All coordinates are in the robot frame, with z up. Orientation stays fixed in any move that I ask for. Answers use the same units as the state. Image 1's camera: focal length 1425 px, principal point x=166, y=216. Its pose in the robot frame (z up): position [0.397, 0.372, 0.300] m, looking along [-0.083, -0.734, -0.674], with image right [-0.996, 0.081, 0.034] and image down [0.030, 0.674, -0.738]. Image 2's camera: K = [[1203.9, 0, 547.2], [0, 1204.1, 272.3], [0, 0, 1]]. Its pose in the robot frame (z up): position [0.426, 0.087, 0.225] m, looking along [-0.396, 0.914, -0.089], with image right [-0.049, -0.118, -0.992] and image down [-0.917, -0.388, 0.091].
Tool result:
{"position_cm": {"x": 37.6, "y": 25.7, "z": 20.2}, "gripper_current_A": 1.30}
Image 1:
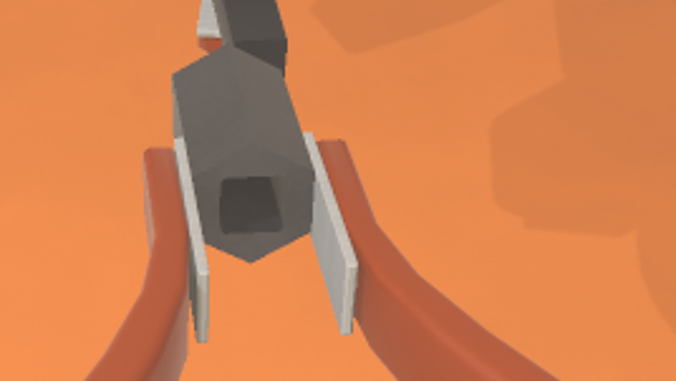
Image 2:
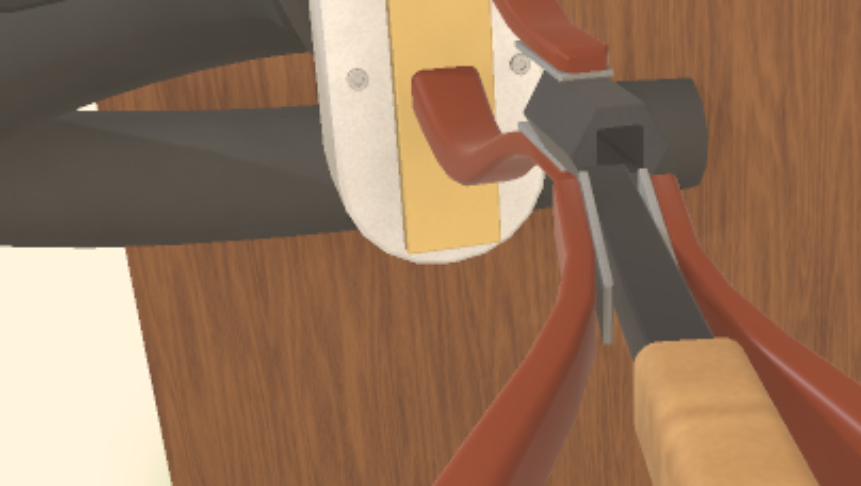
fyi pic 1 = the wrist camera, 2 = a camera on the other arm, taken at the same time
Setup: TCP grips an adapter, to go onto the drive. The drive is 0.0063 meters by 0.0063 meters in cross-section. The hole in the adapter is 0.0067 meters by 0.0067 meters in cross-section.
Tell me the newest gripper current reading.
1.30 A
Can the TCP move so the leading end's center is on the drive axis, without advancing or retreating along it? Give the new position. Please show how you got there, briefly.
Now at {"x": 37.6, "y": 25.7, "z": 20.2}
Move by {"x": -0.4, "y": 0.0, "z": 0.3}
x: 37.6 - 0.4 = 37.2
y: 25.7 + 0.0 = 25.7
z: 20.2 + 0.3 = 20.5
So: {"x": 37.2, "y": 25.7, "z": 20.5}
